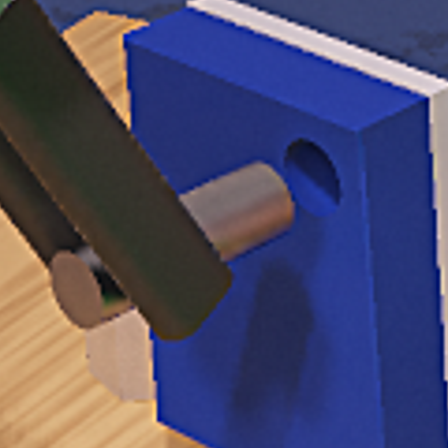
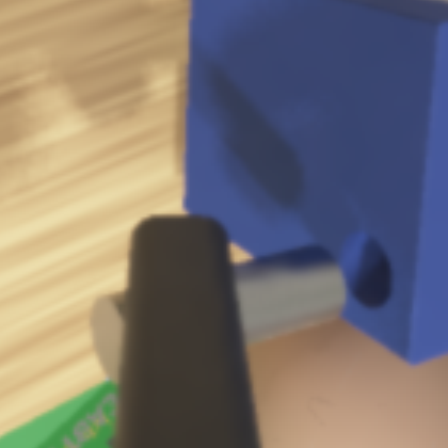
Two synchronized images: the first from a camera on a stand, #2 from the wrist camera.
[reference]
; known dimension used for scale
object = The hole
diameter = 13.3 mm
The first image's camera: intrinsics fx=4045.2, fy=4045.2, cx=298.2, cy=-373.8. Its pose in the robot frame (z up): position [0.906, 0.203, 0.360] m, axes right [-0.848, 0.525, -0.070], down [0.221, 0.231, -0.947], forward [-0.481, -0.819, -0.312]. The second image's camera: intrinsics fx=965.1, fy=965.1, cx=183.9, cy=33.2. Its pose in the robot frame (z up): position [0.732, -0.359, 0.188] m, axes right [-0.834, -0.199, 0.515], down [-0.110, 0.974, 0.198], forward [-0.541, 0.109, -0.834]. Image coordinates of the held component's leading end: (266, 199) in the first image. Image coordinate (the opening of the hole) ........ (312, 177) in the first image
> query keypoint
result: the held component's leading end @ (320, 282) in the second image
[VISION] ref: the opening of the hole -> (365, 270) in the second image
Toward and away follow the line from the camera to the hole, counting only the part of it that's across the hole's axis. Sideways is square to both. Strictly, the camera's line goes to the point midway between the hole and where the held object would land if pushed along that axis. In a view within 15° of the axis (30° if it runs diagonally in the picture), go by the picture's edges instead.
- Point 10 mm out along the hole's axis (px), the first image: (266, 199)
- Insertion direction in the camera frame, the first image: [0.73, -0.26, 0.63]
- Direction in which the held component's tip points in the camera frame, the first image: [0.73, -0.26, 0.63]
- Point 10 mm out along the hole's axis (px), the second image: (320, 282)
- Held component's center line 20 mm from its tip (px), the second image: (220, 309)
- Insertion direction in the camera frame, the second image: [0.86, -0.08, 0.51]
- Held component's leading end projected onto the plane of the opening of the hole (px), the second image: (365, 270)
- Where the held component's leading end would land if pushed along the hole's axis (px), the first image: (312, 177)
